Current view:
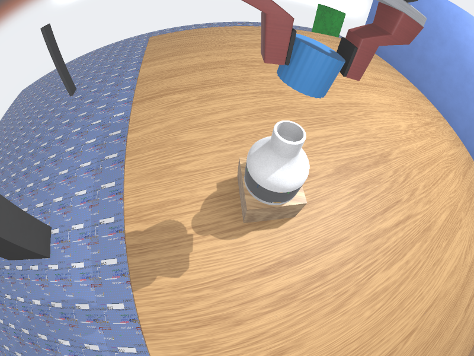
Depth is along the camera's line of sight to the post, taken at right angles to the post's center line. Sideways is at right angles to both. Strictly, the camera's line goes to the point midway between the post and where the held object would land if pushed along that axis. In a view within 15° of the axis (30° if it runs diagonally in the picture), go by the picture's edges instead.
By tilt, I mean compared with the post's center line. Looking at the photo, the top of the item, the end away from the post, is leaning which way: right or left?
right
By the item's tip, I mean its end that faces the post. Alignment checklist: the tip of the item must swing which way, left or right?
right
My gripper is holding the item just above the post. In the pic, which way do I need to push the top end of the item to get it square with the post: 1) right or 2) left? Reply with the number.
2
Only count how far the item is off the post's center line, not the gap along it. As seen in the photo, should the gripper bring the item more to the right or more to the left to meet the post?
It should bring it more to the right.
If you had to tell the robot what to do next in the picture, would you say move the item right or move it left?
I'd say move it right.
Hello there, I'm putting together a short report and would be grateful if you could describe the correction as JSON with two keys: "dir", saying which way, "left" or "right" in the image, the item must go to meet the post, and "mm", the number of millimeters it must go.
{"dir": "right", "mm": 3}
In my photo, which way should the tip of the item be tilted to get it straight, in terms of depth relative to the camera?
Away from the camera
